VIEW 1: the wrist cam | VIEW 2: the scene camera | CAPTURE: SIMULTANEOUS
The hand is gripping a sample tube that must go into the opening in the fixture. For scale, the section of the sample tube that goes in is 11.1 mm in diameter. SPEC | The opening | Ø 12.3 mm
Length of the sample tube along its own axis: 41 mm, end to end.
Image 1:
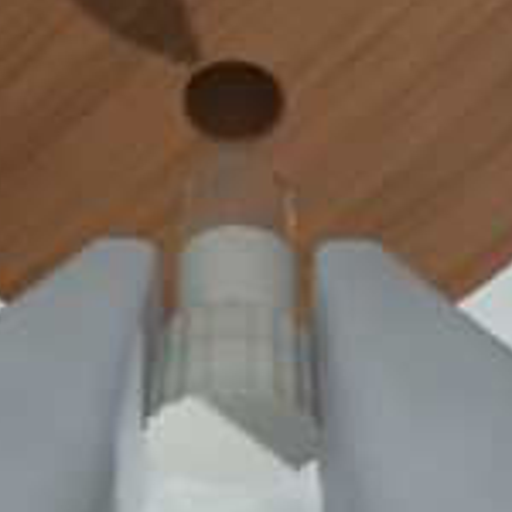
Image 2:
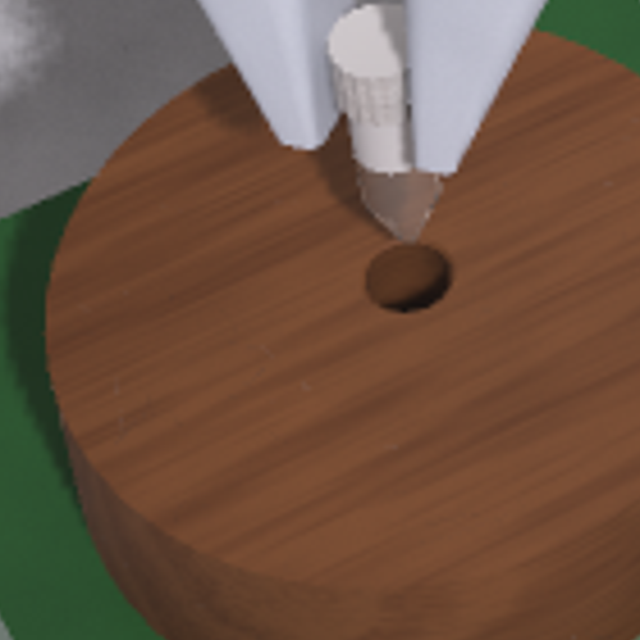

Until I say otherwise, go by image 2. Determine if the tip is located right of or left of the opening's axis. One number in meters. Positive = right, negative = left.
0.0008
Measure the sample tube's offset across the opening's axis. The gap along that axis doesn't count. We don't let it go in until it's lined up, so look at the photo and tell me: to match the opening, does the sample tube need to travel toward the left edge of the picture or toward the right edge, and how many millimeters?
Toward the left edge, 0.8 mm
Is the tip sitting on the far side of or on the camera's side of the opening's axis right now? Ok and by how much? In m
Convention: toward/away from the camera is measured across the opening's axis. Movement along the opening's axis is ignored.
0.0003 m to the camera's side
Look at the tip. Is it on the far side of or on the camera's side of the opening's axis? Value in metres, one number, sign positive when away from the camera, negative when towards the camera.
-0.0003
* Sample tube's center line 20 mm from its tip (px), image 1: (237, 266)
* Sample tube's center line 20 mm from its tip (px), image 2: (393, 143)
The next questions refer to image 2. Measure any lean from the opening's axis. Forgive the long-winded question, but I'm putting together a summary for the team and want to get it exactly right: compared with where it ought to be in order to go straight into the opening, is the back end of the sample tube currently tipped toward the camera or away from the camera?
Away
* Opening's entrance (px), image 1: (231, 104)
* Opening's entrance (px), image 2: (407, 274)
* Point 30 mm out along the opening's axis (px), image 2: (388, 144)
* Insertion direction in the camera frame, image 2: [0.02, 0.70, 0.71]
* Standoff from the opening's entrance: 0.0092 m
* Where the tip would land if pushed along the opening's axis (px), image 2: (413, 275)
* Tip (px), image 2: (408, 236)
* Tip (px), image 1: (239, 149)
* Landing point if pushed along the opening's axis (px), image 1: (239, 103)
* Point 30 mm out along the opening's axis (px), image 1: (233, 277)
